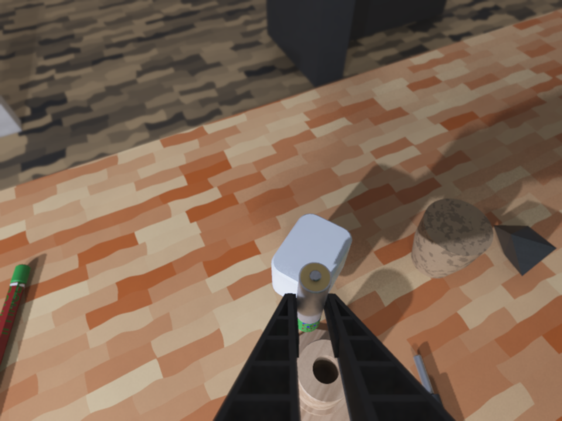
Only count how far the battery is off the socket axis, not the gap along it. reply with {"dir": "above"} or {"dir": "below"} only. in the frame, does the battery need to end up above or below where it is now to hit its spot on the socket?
{"dir": "below"}

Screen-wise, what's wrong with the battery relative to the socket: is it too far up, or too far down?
It's too far up on the screen.

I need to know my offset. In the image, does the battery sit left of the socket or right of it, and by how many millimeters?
Left of it, 7.7 mm
